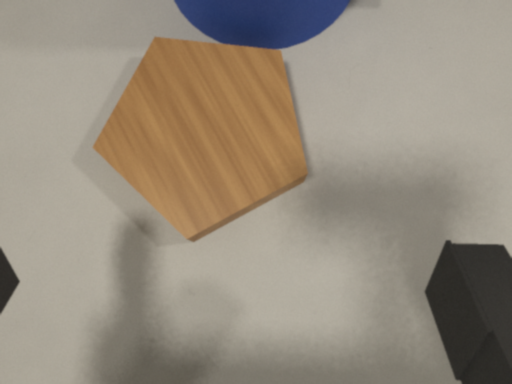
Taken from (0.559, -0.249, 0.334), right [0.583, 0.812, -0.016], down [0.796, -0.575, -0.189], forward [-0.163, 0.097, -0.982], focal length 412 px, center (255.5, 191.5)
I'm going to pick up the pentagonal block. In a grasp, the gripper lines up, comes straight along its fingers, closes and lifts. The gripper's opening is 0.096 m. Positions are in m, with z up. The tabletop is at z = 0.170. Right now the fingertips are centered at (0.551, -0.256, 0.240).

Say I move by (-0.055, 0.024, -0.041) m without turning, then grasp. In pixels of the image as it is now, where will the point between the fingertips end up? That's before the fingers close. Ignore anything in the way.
(198, 92)

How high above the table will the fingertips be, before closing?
0.029 m

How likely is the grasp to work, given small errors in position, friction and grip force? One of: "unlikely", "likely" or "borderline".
unlikely
